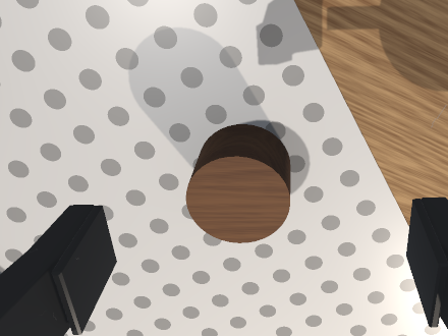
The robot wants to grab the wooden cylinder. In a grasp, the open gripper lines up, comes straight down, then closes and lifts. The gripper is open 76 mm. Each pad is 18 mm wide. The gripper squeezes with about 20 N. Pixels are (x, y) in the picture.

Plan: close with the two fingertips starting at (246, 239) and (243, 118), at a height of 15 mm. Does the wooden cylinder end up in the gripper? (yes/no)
yes
